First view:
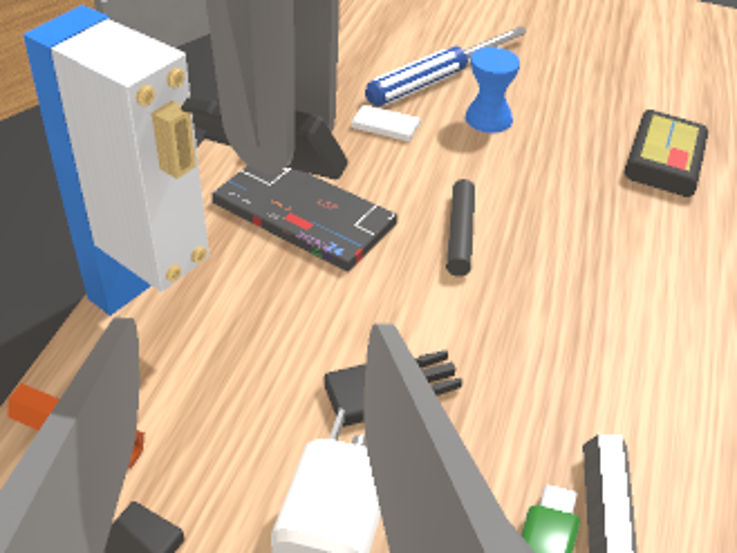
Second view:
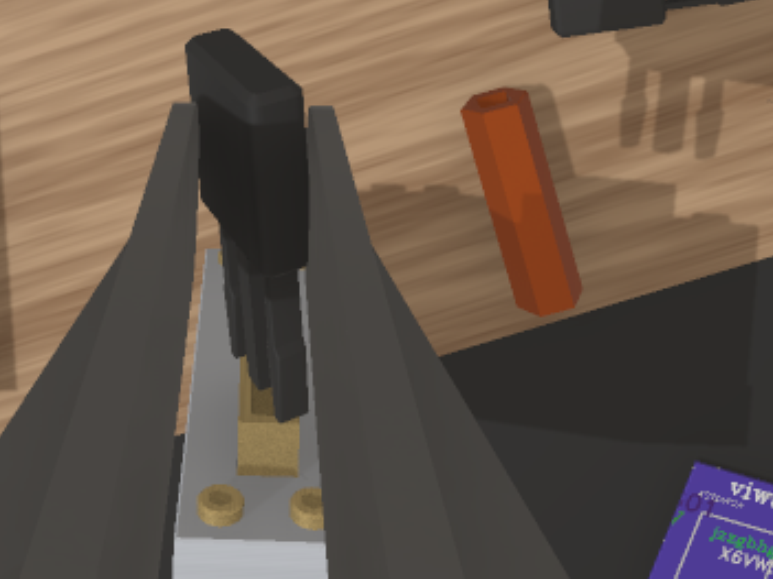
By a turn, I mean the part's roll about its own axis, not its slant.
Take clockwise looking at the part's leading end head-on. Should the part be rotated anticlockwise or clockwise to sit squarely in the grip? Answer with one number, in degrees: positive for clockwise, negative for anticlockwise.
-25
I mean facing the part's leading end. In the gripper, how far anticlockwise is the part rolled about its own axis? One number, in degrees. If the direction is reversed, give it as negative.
-25
